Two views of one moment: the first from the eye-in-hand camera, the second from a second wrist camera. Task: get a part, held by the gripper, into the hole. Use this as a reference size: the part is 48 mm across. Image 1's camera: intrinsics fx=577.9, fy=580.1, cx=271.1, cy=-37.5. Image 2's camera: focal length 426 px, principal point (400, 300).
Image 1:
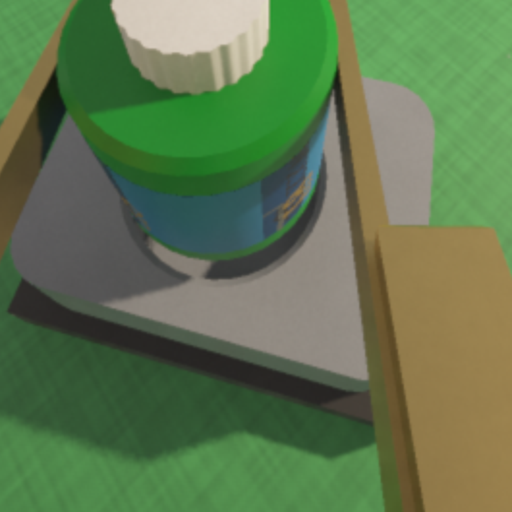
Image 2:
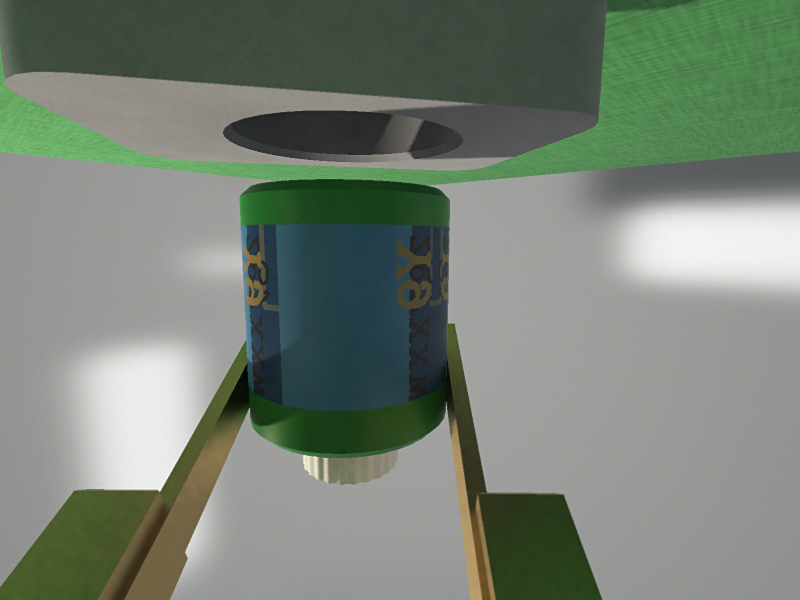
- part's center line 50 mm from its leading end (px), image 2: (350, 395)
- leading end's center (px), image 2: (347, 191)
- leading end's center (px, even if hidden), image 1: (220, 154)
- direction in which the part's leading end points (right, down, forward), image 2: [0.00, -0.99, -0.14]
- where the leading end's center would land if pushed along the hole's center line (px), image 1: (223, 170)
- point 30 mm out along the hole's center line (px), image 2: (348, 272)
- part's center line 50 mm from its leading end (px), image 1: (200, 45)
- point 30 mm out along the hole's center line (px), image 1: (214, 119)
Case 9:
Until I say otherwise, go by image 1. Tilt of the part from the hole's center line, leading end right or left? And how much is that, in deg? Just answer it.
0 degrees
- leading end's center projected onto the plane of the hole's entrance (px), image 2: (347, 143)
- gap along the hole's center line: 11.0 mm
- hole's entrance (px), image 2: (347, 143)
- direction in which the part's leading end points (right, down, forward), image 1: [0.00, 0.64, 0.77]
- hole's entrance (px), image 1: (223, 170)
